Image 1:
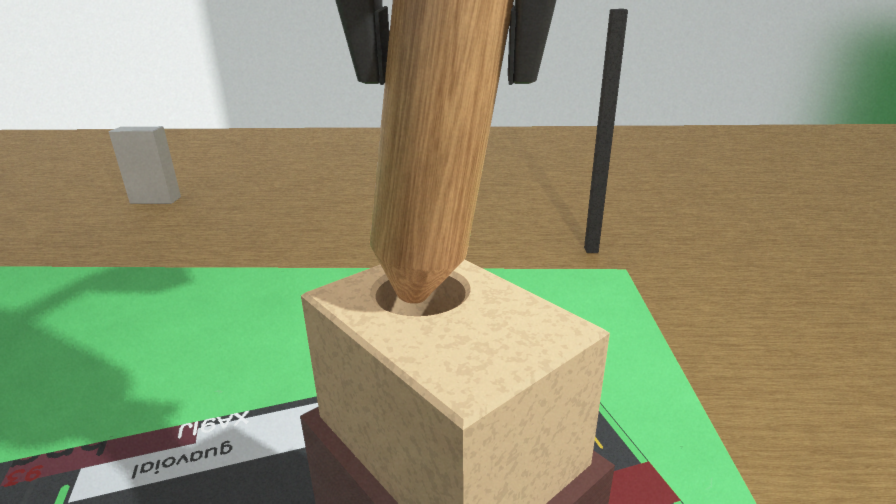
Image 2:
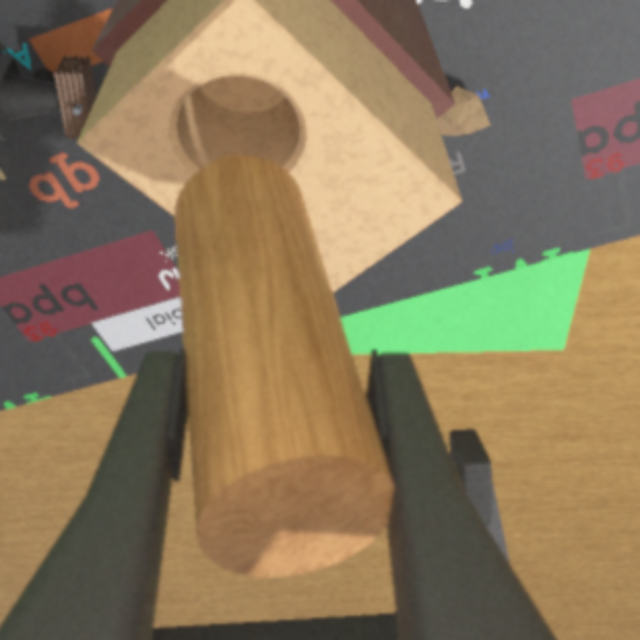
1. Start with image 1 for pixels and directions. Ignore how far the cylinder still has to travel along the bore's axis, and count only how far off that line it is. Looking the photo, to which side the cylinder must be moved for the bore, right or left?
Right
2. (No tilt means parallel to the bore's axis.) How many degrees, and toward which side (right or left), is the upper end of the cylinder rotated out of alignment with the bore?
9° to the right
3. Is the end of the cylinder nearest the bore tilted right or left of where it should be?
left
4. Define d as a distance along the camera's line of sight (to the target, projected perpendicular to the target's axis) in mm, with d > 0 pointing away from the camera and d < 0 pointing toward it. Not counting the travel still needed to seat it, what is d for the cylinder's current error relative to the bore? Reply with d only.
-7.5
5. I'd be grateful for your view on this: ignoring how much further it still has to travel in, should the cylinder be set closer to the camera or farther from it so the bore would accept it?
farther
